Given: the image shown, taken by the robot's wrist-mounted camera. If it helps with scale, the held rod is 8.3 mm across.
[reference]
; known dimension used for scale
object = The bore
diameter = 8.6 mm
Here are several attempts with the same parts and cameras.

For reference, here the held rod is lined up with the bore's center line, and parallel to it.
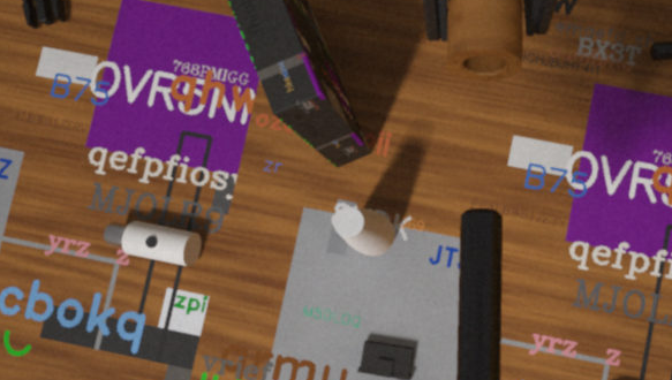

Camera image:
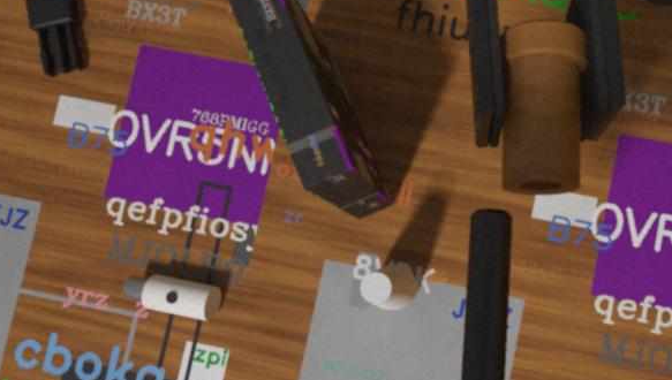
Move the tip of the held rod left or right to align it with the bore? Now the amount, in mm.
right, 9.4 mm
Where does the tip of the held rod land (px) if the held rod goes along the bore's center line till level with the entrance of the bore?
(492, 186)
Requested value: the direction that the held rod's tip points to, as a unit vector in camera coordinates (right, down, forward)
[0.06, -0.99, 0.13]

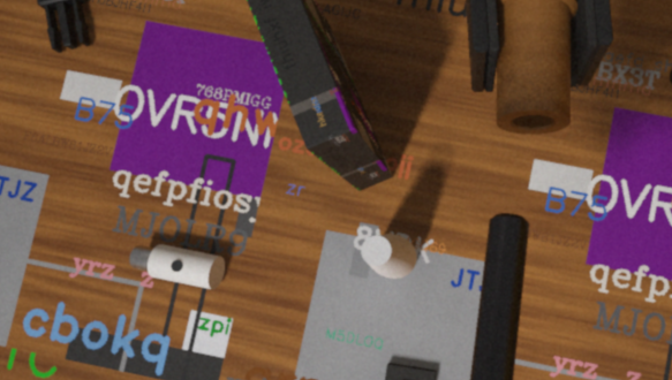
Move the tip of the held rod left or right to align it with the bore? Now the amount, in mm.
right, 4.5 mm
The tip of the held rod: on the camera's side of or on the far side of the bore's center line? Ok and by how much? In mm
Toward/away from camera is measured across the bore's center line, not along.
far side, 1.4 mm
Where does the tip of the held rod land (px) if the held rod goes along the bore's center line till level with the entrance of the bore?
(511, 125)
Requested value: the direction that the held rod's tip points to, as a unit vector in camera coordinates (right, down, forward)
[0.13, -0.96, 0.24]

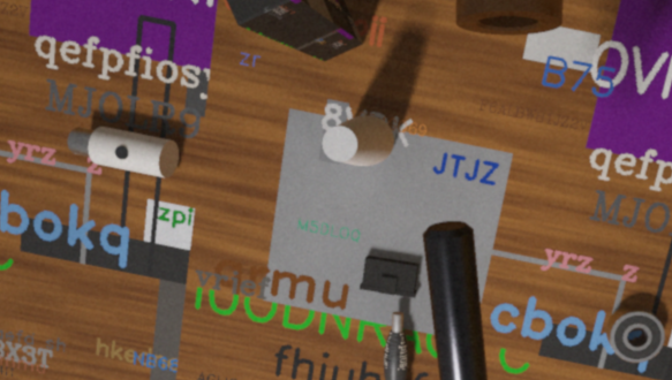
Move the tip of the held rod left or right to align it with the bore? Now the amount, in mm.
right, 8.5 mm
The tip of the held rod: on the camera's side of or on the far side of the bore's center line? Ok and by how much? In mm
far side, 5.0 mm
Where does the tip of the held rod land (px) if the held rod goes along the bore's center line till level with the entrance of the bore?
(450, 30)
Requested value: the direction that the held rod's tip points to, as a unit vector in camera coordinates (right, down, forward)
[-0.10, -0.96, -0.27]

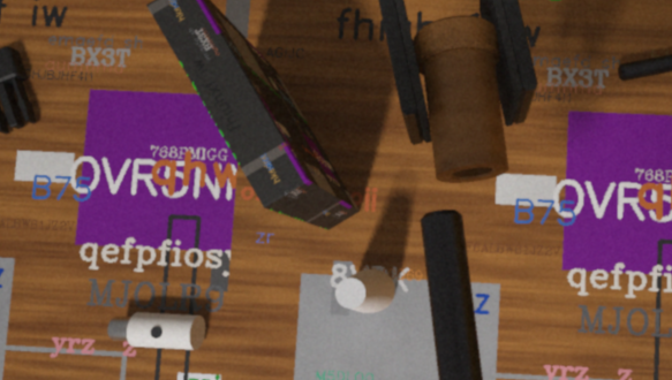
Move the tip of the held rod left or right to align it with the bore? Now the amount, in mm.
right, 7.3 mm
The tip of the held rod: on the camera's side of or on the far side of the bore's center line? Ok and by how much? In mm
camera's side, 7.1 mm
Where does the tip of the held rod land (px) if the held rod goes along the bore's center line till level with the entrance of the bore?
(435, 169)
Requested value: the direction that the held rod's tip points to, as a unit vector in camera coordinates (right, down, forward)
[-0.12, -0.99, 0.11]

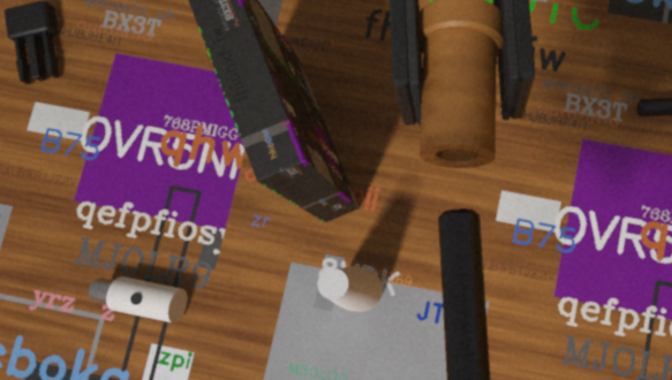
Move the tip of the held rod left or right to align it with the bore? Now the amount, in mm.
left, 0.5 mm
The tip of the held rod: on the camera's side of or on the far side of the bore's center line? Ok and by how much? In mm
camera's side, 1.4 mm
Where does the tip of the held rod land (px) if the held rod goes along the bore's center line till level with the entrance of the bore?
(460, 154)
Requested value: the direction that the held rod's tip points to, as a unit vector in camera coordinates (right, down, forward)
[-0.06, -0.99, 0.13]

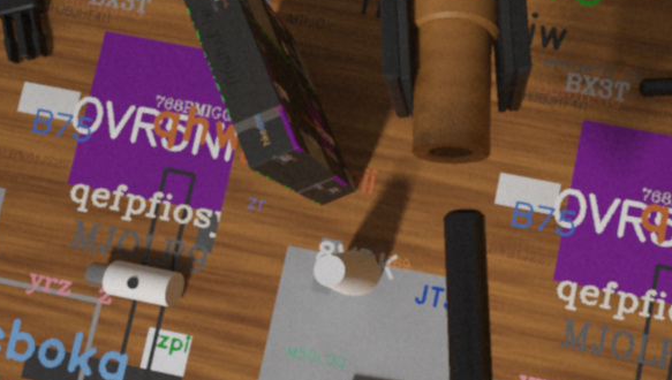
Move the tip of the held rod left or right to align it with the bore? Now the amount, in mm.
left, 2.8 mm
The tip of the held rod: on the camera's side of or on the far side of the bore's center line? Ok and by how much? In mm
far side, 2.6 mm
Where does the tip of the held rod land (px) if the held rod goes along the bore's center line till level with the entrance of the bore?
(465, 157)
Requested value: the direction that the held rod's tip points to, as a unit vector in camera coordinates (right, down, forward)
[-0.04, -0.99, 0.15]

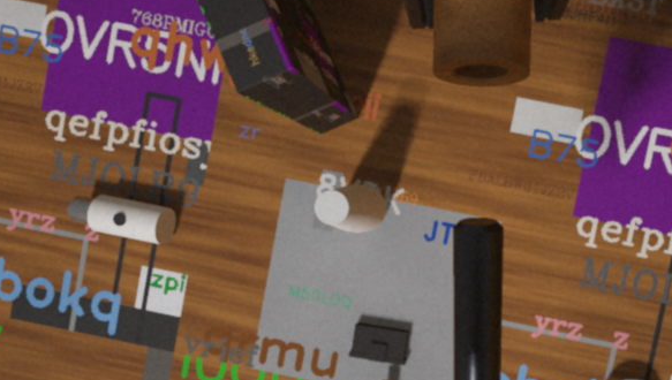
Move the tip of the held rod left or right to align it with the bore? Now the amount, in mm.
left, 0.1 mm
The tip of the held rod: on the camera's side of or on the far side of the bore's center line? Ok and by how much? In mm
far side, 3.8 mm
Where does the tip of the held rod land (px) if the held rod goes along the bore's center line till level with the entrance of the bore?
(481, 80)
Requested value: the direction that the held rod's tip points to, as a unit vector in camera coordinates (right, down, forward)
[0.00, -0.97, -0.24]
